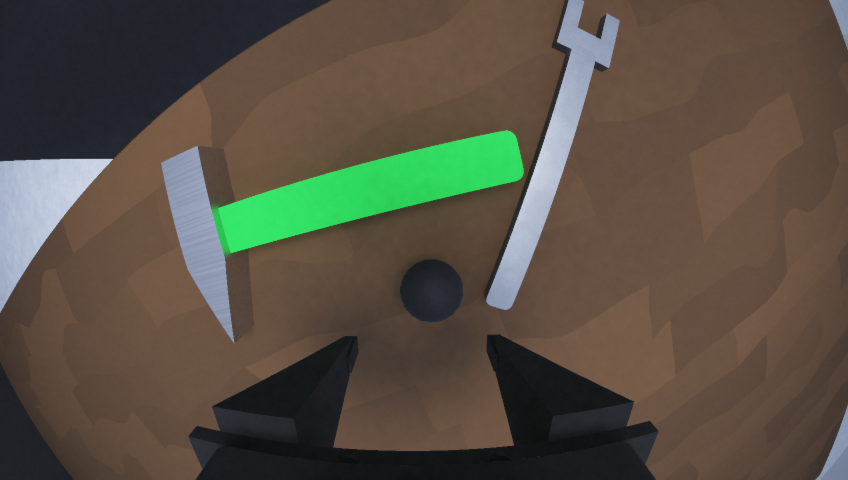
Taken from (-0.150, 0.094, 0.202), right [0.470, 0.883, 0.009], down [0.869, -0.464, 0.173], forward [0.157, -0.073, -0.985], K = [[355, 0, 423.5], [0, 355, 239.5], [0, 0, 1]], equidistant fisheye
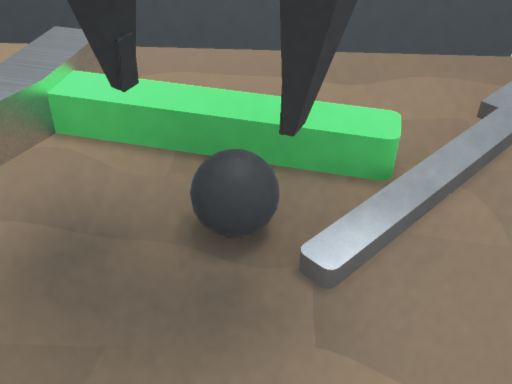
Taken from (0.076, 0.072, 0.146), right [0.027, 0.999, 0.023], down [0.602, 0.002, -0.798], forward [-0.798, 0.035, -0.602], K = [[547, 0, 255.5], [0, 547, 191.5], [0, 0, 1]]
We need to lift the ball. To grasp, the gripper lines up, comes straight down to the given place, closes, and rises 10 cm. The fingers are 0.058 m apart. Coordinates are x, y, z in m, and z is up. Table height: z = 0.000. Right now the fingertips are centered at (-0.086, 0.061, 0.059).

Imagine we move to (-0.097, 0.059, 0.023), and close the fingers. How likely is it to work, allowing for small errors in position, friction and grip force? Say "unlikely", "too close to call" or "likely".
too close to call

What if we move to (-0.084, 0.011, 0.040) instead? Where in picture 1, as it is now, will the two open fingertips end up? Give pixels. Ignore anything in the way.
(290, 365) and (395, 369)

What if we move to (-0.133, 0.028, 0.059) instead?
(248, 286) and (371, 289)

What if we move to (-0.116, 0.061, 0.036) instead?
(334, 273) and (452, 273)
